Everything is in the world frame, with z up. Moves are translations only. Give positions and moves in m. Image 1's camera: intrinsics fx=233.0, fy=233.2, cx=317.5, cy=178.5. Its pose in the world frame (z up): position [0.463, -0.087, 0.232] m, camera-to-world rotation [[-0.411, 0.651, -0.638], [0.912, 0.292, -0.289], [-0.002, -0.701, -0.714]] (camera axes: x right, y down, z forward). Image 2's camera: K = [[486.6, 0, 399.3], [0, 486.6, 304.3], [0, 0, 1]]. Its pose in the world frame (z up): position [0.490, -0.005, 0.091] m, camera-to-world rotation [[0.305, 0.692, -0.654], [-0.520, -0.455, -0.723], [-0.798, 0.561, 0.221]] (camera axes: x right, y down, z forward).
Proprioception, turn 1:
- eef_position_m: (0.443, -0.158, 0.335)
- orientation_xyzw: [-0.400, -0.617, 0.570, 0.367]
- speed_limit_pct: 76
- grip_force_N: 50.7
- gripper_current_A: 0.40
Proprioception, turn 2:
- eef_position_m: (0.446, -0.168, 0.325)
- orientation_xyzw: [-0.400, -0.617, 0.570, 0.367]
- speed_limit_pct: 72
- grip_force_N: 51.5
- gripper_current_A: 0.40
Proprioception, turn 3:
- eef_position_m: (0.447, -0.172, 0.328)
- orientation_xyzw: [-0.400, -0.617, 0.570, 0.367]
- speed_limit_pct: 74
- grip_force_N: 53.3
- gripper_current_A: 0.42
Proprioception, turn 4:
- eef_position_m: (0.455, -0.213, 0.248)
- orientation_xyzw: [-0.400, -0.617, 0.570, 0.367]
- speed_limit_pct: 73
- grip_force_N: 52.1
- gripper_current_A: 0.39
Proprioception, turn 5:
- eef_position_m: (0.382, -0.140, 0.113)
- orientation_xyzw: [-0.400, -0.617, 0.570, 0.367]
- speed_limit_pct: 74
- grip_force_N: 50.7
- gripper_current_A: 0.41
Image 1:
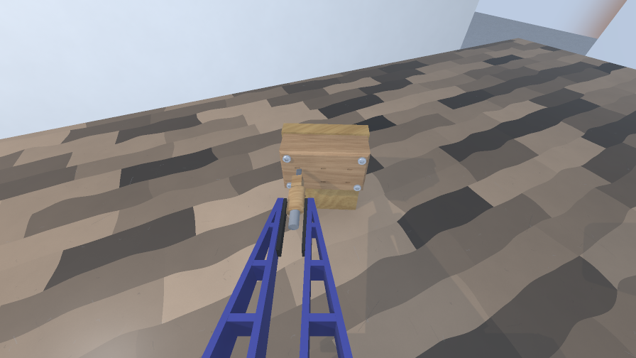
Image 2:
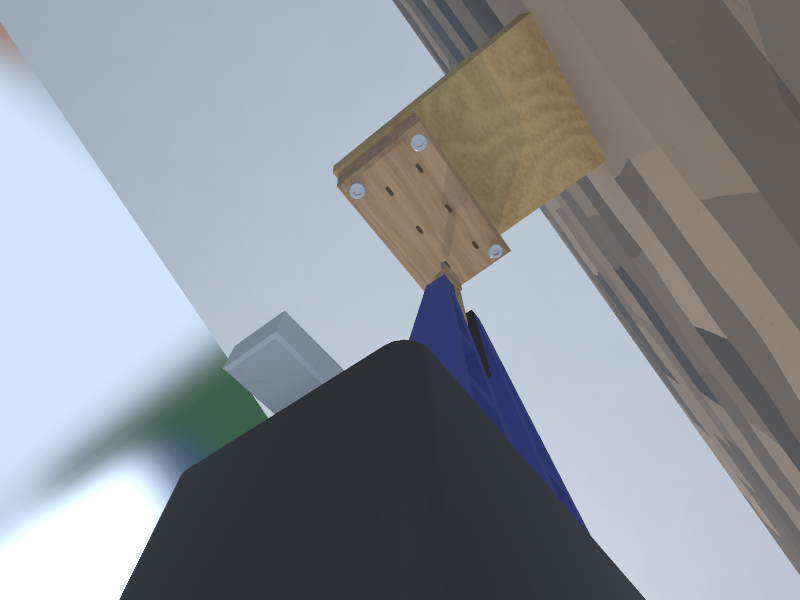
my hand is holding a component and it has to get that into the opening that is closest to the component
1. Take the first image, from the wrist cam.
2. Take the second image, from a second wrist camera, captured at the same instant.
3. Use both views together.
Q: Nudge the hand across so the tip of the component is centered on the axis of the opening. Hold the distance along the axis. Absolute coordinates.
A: (0.383, -0.141, 0.112)
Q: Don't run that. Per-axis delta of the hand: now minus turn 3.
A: (-0.065, 0.032, -0.215)
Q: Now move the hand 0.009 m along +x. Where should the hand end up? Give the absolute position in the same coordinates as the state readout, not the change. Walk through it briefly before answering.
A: Now at (0.382, -0.140, 0.113)
Move by (0.009, 0.000, 0.000)
x: 0.382 + 0.009 = 0.391
y: -0.140 + 0.000 = -0.140
z: 0.113 + 0.000 = 0.113
So: (0.391, -0.140, 0.113)
